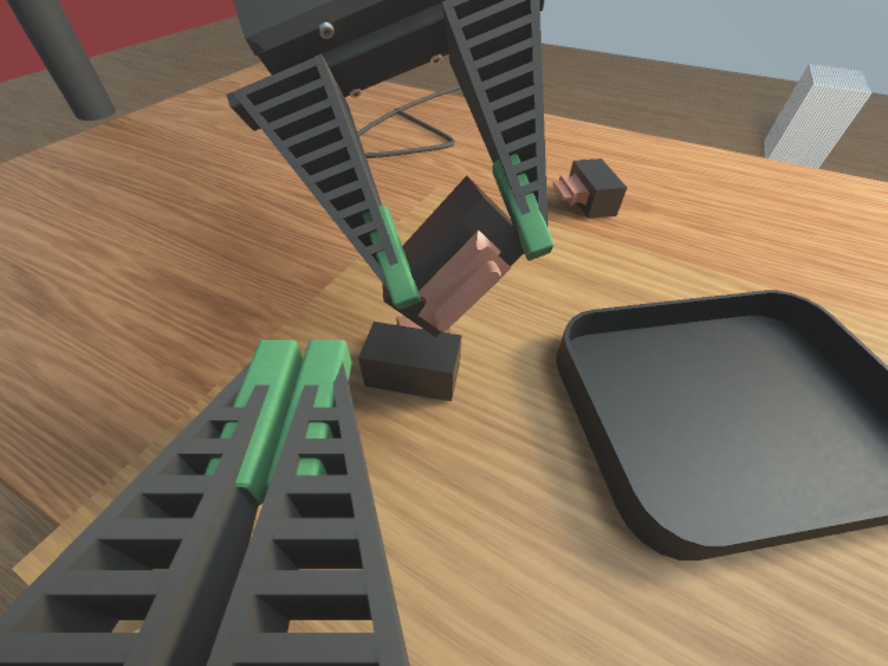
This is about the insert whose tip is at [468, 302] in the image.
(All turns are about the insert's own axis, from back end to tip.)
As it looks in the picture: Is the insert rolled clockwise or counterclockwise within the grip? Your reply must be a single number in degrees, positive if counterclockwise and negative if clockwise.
27
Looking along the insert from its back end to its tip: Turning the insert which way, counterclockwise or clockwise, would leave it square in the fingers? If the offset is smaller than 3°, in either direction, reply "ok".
Counterclockwise
